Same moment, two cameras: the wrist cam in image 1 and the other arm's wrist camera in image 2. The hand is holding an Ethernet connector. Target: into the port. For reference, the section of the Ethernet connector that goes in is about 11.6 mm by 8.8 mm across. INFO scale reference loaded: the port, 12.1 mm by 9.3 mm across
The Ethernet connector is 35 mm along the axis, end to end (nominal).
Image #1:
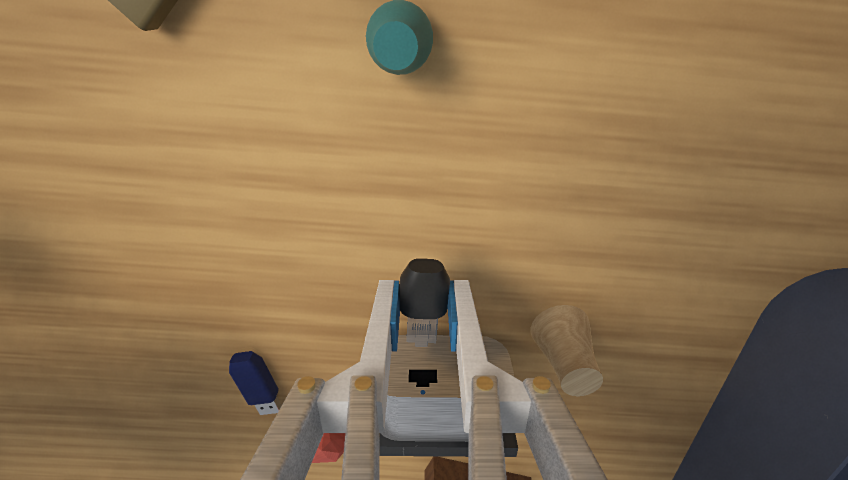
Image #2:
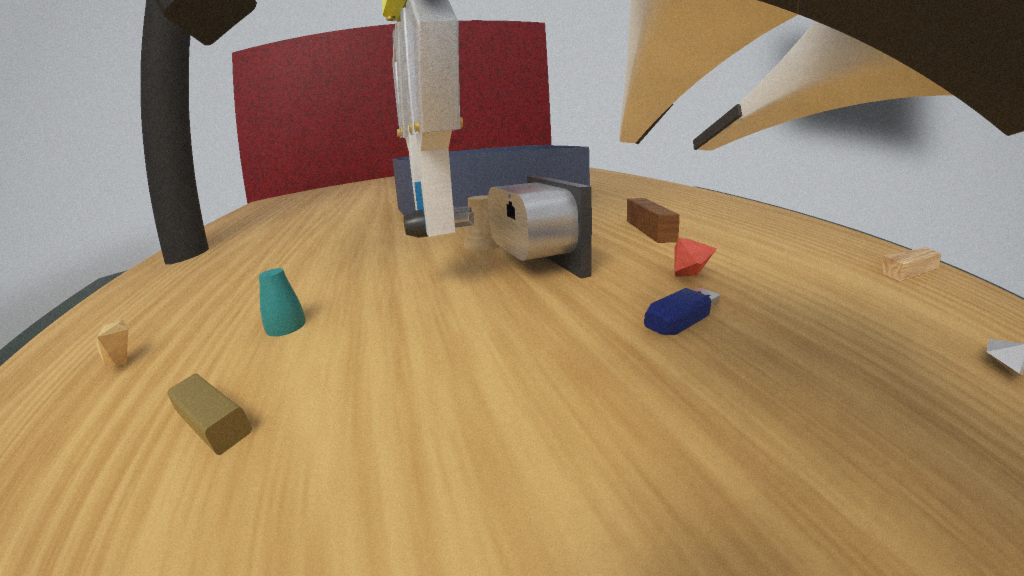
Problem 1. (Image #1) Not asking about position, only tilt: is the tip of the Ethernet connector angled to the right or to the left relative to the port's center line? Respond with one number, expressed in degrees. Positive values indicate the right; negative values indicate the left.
-2
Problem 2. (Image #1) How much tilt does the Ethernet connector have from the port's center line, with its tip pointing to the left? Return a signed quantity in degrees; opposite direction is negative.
2
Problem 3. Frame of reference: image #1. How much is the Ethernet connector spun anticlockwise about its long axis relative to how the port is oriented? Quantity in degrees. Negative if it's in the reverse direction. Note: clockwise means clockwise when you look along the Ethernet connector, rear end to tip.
0
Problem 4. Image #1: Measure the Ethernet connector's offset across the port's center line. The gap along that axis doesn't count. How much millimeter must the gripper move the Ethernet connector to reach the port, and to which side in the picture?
1.0 mm to the right
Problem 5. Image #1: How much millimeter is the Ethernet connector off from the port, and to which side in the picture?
1.0 mm to the left
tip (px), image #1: (421, 337)
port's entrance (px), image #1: (422, 376)
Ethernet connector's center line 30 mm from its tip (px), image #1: (425, 276)
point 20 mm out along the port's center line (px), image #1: (423, 341)
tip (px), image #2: (471, 217)
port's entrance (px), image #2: (510, 211)
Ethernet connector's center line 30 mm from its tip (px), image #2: (414, 224)
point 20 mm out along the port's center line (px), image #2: (475, 216)
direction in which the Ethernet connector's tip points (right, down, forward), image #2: [0.94, -0.16, 0.30]
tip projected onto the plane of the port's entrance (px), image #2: (511, 211)
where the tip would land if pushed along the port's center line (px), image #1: (420, 376)
